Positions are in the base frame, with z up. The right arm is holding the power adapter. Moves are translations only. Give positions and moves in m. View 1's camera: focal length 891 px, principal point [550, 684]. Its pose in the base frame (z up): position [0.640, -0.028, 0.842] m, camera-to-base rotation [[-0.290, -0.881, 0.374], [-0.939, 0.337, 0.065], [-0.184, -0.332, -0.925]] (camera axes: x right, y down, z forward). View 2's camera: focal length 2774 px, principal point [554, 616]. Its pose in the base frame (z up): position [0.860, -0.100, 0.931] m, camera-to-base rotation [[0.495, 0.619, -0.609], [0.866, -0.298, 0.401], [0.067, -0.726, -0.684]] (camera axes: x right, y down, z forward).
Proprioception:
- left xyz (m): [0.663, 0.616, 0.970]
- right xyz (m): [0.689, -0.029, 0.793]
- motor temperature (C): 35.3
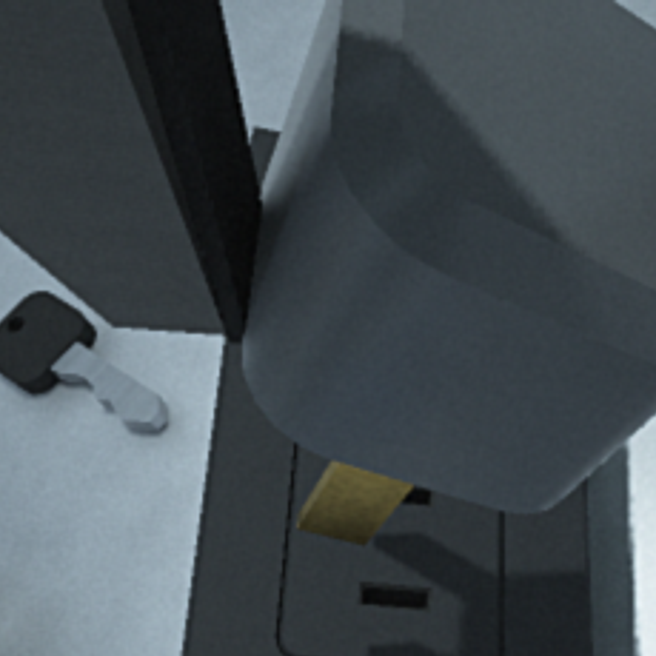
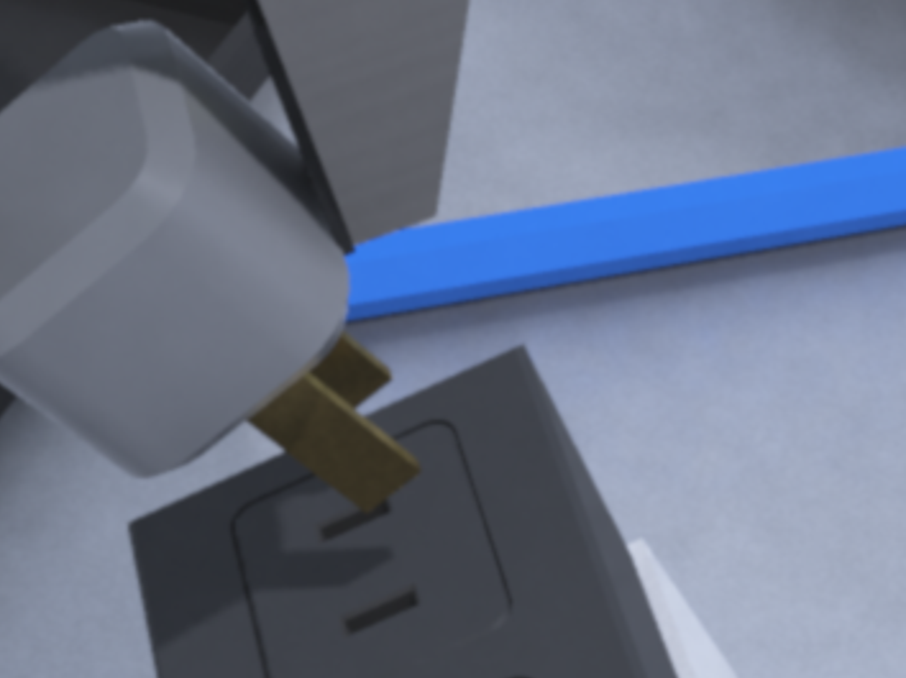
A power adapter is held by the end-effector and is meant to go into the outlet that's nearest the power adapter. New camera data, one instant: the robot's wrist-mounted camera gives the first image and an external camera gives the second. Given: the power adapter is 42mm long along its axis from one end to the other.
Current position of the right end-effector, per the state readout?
[0.689, -0.029, 0.793]
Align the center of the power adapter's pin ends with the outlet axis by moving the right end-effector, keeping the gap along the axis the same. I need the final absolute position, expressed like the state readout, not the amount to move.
[0.687, -0.035, 0.790]
